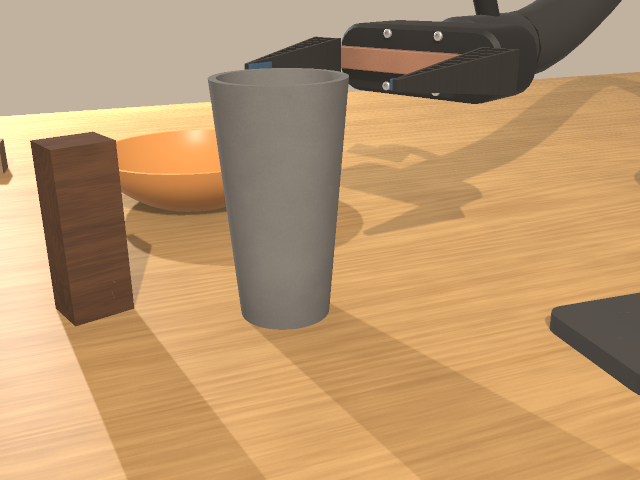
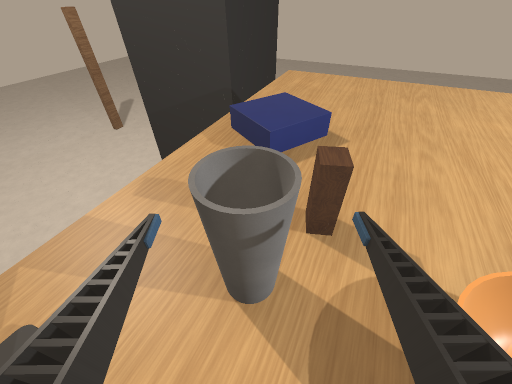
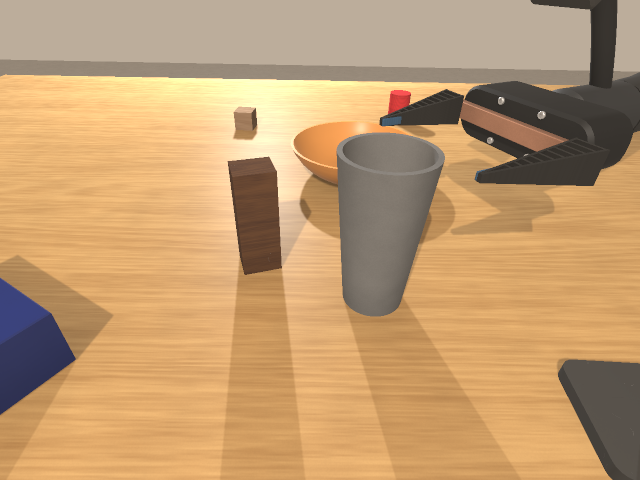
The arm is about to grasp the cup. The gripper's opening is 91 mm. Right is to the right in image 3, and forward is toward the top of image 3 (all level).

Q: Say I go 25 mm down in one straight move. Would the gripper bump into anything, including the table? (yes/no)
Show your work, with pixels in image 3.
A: Path of the gripper's tip: (422, 145) to (416, 181)
Height above the table: 111 mm to 86 mm
Nothing is in the way.
Answer: no
